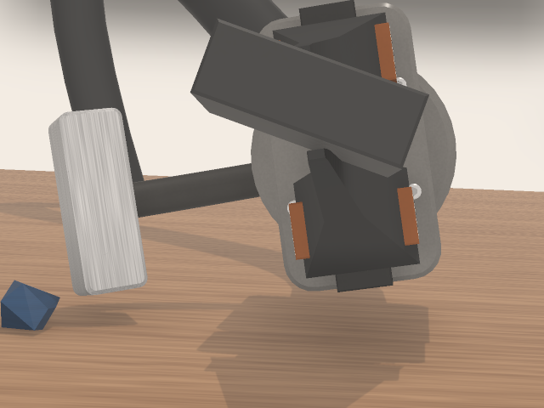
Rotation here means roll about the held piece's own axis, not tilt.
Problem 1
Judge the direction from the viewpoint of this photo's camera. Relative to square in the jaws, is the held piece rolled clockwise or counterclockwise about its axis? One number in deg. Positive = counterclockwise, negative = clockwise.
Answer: -27.9
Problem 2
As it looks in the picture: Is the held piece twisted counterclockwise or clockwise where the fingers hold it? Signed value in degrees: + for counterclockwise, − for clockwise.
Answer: -27.9
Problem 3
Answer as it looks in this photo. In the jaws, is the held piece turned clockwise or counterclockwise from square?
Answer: clockwise
